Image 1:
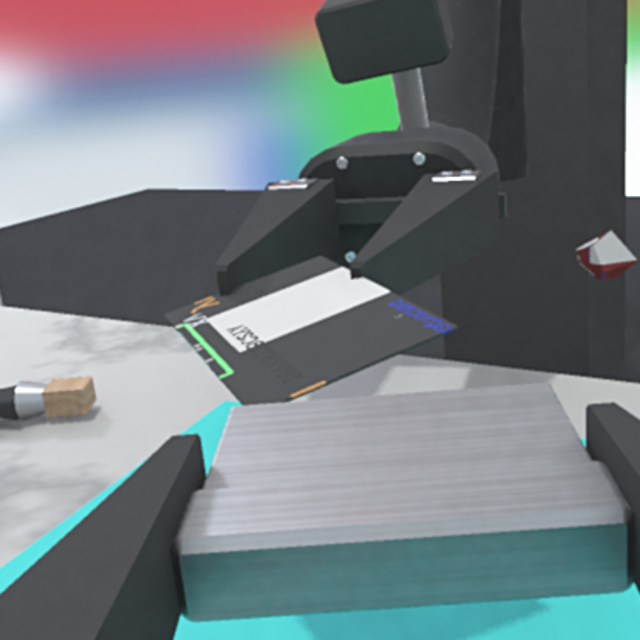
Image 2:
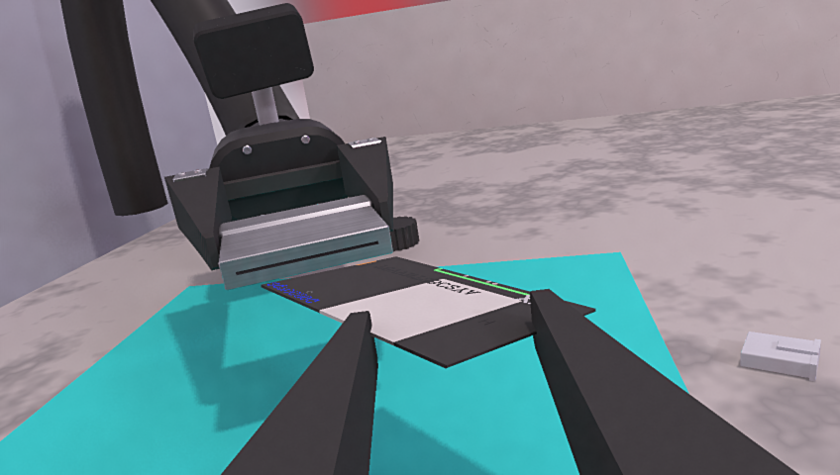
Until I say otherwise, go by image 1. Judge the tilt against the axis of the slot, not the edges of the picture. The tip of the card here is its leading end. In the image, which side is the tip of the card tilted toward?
Right
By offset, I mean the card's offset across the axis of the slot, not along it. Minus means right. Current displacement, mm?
7 mm
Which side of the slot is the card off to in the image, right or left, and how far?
Left, 7 mm
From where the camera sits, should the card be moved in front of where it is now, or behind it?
behind
